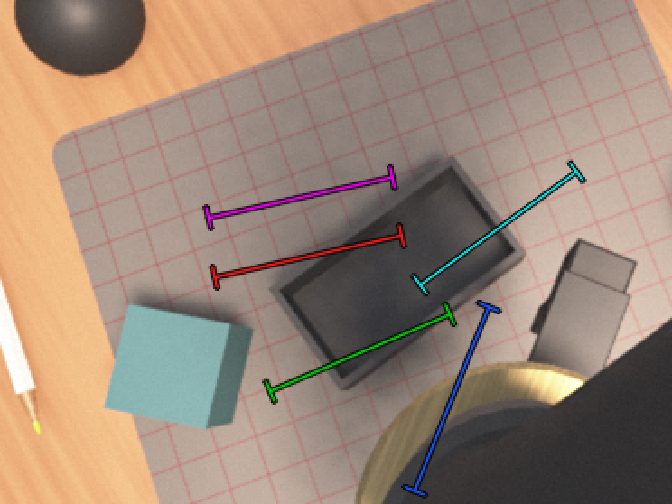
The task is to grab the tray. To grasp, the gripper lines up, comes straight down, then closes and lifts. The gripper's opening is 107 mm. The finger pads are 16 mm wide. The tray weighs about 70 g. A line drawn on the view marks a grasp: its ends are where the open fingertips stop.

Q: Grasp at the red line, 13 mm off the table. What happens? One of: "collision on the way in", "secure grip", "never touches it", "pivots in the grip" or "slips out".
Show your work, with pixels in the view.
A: Open fingertips: (214, 277) and (401, 235)
Way in: clear.
The fingers overlap it by 27 mm from their tips.
Width at the pads: 34 mm
Once gripped, the pads press on it head-on.
Weight: about 70 g
Center of mass: (401, 275), 35 mm horizontally from the middle of where it's gripped
The pads can hold that.
Answer: secure grip
